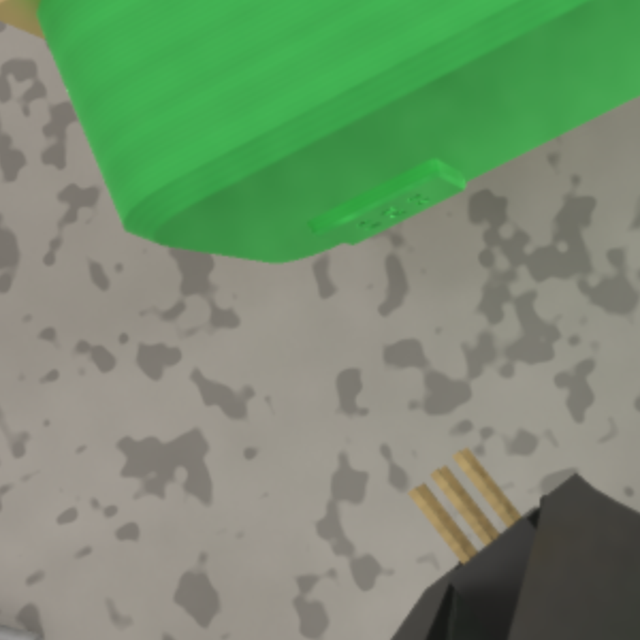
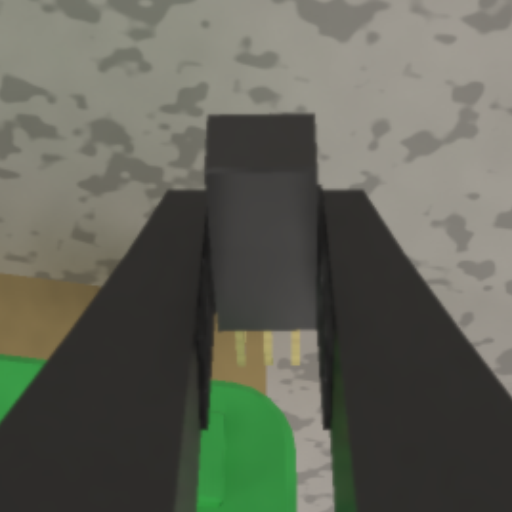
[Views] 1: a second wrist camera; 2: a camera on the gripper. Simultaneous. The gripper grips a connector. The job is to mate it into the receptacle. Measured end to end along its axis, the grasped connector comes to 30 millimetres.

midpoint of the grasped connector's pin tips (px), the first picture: (437, 469)
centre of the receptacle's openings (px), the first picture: (393, 212)
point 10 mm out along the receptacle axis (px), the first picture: (438, 314)
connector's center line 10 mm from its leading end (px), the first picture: (509, 561)
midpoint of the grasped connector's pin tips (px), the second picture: (268, 349)
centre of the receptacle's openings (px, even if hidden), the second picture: (169, 448)
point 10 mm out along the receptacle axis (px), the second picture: (186, 403)
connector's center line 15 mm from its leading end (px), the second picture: (265, 254)
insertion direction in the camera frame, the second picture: [-0.23, 0.73, 0.64]
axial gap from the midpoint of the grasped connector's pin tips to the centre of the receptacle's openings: 22.3 mm
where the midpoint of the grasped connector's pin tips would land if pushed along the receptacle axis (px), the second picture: (220, 455)
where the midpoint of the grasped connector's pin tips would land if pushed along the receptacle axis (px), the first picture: (337, 240)
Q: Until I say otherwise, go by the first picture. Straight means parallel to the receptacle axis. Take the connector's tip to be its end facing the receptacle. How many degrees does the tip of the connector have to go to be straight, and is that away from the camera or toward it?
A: 2.6°, toward the camera
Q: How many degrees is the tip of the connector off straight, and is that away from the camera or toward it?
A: 2.6°, away from the camera
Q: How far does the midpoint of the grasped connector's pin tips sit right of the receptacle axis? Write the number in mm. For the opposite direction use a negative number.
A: -5.5
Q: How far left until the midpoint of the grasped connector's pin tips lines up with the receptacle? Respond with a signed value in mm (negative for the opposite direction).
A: -5.5
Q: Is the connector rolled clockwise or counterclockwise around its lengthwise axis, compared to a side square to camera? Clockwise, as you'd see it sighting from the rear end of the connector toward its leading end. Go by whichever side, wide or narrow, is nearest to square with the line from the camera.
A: counterclockwise
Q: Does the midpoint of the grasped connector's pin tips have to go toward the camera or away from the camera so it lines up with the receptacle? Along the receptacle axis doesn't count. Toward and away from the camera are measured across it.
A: toward
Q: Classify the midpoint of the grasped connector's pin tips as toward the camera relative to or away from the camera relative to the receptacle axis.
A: away
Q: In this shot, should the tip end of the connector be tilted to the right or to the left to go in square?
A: It should be tilted to the right.
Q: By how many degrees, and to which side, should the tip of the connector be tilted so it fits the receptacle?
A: 14.4° to the right
